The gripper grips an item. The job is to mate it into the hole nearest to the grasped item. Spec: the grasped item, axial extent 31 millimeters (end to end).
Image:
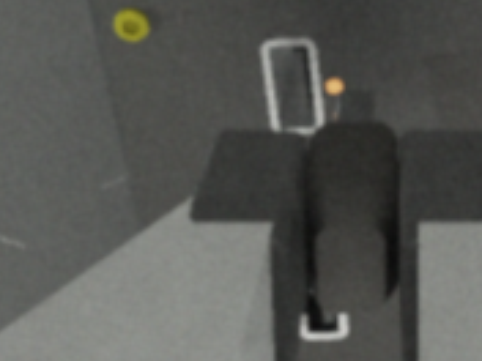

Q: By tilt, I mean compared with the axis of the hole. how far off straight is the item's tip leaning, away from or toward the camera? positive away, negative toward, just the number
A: +7°

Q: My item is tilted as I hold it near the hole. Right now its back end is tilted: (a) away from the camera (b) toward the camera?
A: b

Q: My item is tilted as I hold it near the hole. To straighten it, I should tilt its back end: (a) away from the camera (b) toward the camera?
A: a

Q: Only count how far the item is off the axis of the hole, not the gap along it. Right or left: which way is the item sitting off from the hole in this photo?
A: right

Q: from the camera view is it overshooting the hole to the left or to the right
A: to the right

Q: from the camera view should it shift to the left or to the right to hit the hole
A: to the left

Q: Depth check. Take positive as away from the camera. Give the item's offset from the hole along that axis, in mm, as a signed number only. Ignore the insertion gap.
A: +1.1

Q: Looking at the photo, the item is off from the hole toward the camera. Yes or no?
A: No

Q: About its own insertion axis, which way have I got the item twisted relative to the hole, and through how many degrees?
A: Clockwise, through 3 degrees.

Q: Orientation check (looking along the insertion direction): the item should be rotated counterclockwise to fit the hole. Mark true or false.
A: True
